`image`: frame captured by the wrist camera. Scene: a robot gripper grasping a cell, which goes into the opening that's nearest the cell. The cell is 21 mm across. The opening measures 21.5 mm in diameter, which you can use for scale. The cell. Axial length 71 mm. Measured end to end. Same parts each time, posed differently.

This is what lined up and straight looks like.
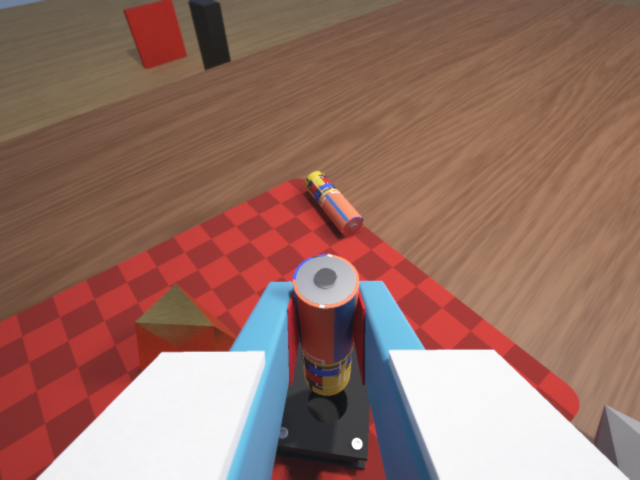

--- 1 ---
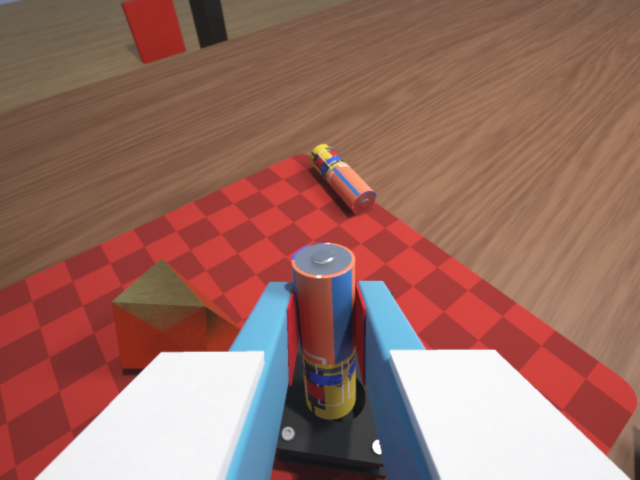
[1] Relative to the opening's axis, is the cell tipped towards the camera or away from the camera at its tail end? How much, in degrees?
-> 16.8° away

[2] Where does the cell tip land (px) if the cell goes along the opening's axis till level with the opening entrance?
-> x=330, y=401

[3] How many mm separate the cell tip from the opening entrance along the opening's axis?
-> 5.7 mm

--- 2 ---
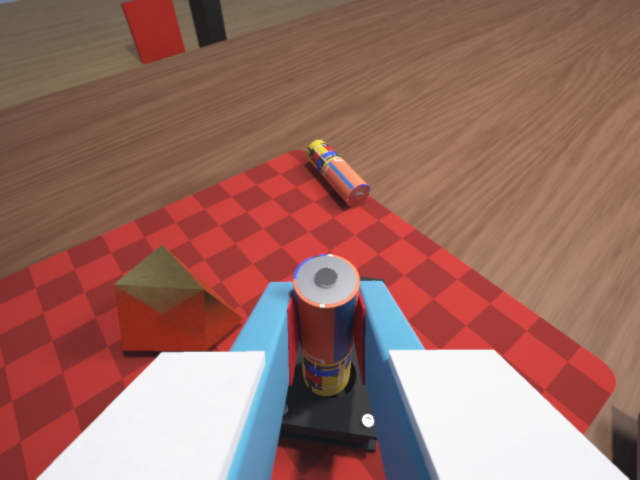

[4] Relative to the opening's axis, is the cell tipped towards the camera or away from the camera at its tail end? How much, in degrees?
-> 0.0°

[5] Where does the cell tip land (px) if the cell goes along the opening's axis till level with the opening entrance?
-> x=326, y=375

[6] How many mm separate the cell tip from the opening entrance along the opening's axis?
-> 3.4 mm

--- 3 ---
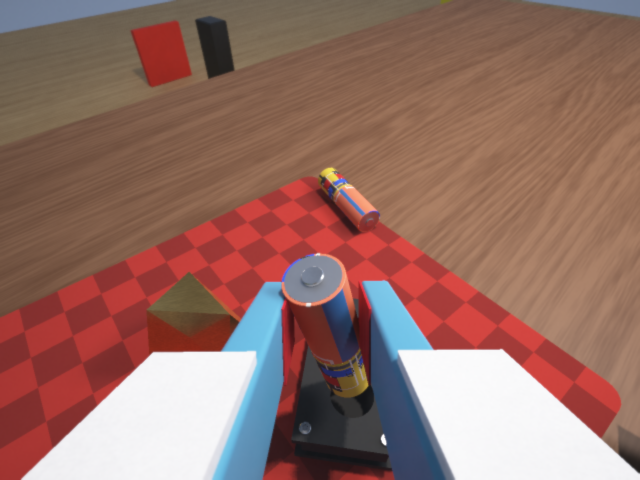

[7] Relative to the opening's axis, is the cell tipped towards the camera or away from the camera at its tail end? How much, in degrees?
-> 2.7° towards

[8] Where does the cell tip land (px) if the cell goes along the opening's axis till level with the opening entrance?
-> x=346, y=394

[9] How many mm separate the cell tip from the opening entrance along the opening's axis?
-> 21.4 mm

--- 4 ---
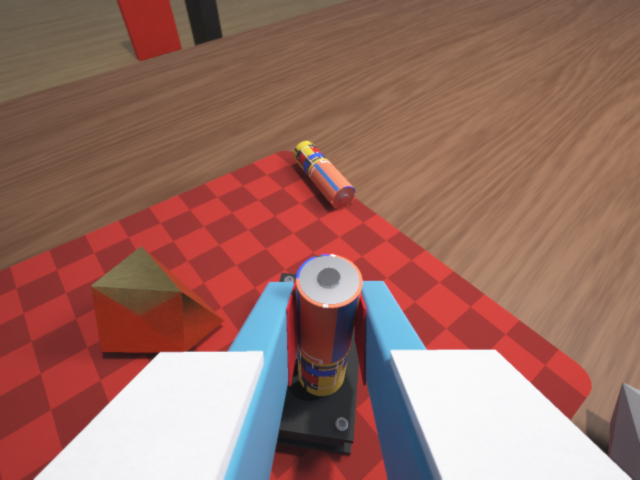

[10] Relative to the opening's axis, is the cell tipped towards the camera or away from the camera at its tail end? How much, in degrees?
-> 0.1° away

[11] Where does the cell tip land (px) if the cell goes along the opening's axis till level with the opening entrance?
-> x=321, y=377

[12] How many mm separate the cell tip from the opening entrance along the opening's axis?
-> 4.8 mm

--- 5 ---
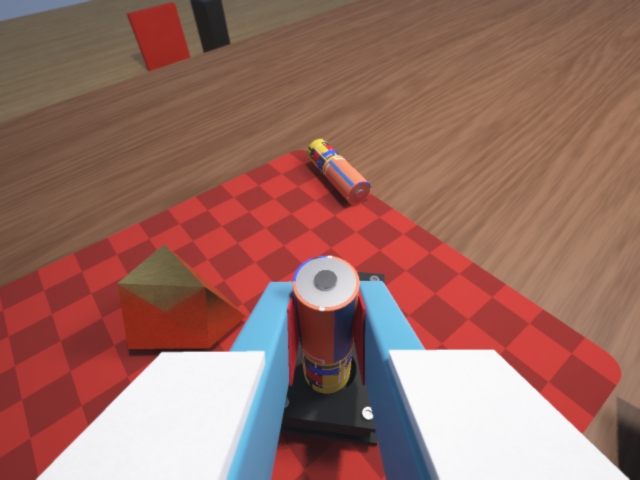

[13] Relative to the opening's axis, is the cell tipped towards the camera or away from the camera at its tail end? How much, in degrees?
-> 2.1° towards

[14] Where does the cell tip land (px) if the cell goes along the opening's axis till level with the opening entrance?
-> x=327, y=372

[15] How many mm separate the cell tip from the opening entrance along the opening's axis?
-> 2.6 mm

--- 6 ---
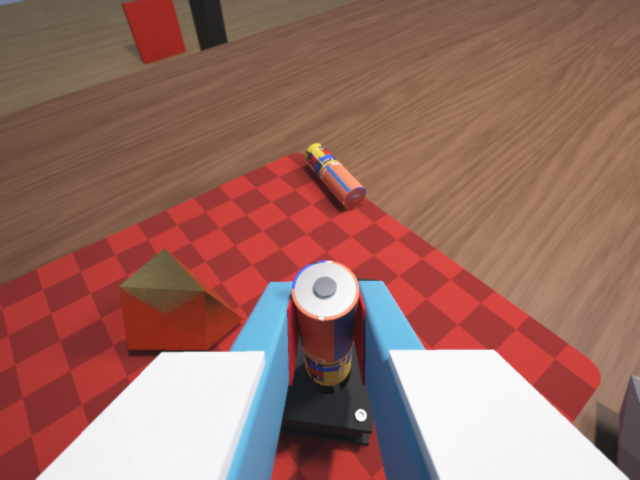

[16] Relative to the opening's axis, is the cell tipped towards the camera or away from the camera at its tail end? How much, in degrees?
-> 6.4° towards

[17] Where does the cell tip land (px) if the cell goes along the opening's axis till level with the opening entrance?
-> x=328, y=371

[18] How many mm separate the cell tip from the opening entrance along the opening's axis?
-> 10.1 mm

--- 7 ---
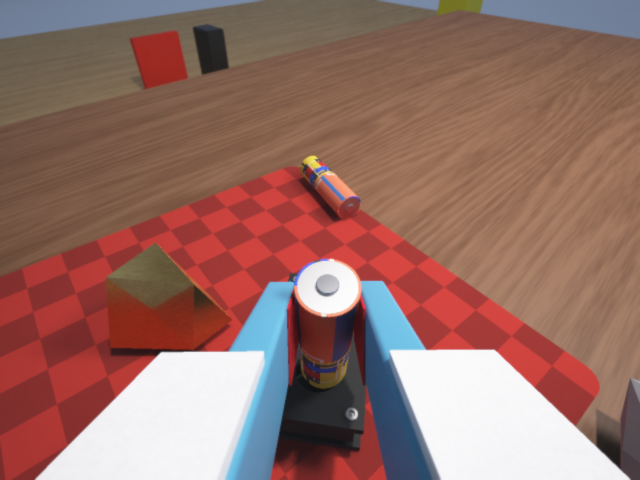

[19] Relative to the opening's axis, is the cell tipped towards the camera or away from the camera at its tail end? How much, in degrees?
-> 9.8° towards

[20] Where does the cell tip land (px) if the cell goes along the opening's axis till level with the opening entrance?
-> x=323, y=368

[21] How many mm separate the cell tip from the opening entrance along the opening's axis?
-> 2.9 mm
